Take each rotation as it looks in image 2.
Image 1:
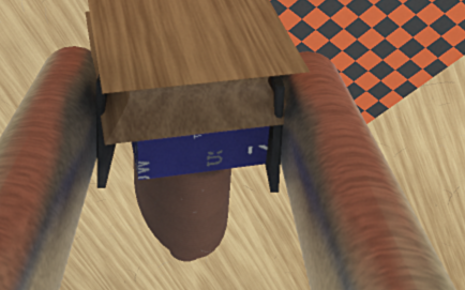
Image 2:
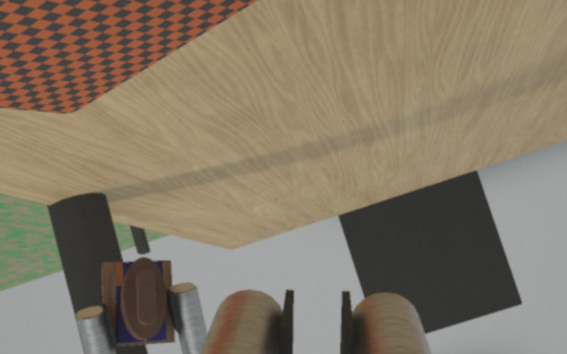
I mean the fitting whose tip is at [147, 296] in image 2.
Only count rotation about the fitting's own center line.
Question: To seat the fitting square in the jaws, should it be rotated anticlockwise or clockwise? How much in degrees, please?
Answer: Anticlockwise, 12°

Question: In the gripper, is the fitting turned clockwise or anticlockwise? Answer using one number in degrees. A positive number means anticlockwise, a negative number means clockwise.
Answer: -12
